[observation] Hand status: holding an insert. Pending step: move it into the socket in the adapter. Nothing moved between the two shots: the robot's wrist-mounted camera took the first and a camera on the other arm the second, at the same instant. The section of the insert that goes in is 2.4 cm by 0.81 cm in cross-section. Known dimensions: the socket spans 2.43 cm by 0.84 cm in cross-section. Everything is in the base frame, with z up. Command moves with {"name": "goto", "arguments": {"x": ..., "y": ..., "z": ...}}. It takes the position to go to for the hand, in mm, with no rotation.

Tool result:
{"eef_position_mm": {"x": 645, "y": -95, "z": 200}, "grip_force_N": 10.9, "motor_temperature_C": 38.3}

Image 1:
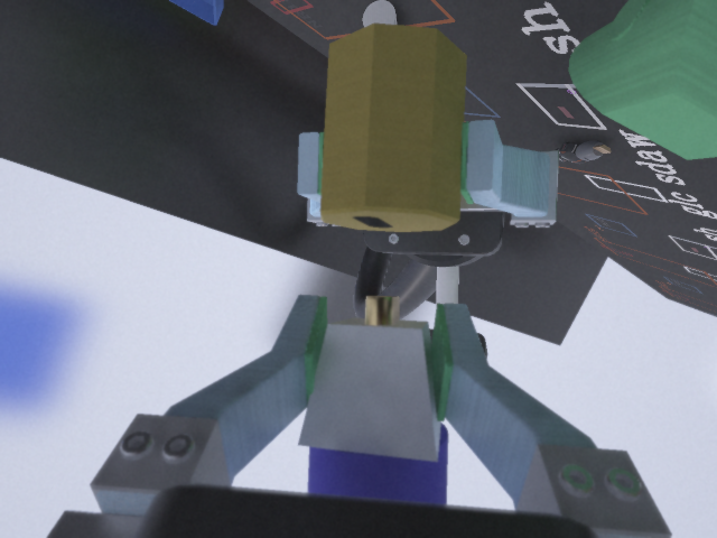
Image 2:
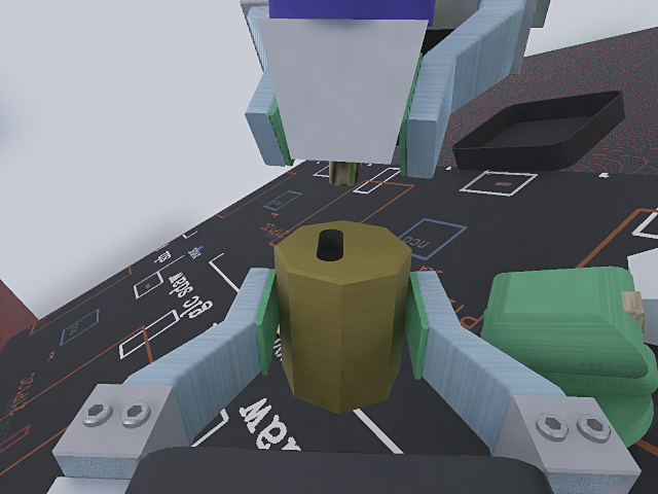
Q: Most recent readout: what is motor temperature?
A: 38.3 C
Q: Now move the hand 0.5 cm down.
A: {"name": "goto", "arguments": {"x": 645, "y": -95, "z": 195}}
